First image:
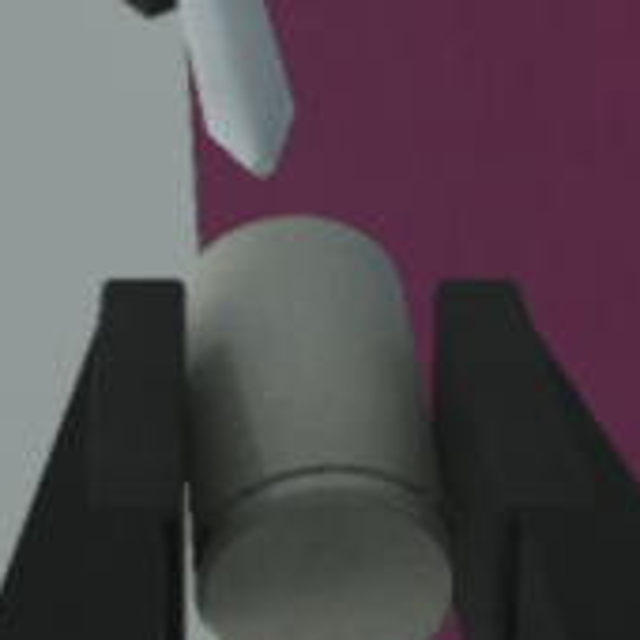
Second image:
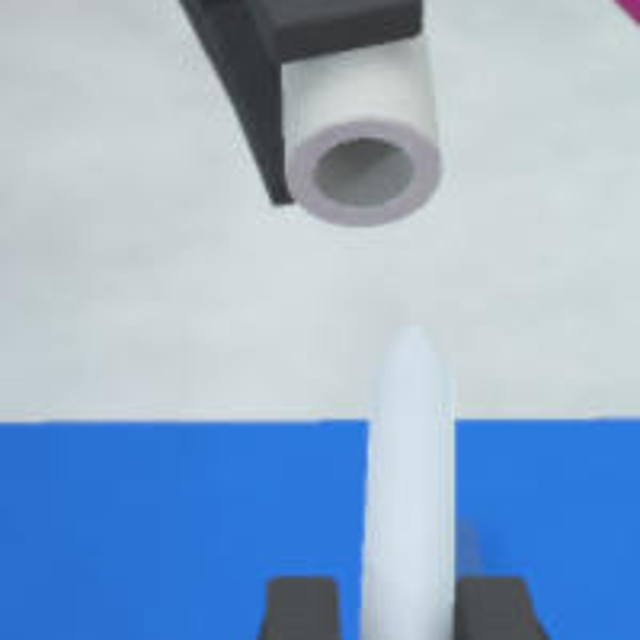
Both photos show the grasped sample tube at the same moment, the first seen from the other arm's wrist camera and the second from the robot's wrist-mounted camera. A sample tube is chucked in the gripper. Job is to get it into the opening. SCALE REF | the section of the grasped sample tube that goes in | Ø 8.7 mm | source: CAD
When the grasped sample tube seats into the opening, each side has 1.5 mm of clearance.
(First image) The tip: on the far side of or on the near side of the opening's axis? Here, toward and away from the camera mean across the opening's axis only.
far side
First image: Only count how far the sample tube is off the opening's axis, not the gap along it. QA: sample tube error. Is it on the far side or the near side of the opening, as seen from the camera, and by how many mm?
Far side, 4.0 mm
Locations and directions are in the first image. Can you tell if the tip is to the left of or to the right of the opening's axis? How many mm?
0.7 mm left
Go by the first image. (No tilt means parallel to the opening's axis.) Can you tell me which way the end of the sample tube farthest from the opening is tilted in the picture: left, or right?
Left
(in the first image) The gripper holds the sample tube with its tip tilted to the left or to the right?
The tip is tilted to the right.
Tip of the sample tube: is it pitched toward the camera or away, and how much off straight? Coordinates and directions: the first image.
Away, 6°
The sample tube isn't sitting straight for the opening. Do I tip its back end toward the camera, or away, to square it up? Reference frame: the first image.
Away
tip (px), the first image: (263, 167)
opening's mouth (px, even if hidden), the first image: (289, 304)
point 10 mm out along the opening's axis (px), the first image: (278, 228)
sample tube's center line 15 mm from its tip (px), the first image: (237, 67)
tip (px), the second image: (413, 333)
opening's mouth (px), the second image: (364, 175)
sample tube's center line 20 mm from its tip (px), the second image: (410, 474)
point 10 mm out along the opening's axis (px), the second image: (369, 237)
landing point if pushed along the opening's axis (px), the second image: (398, 174)
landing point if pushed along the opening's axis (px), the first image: (286, 341)
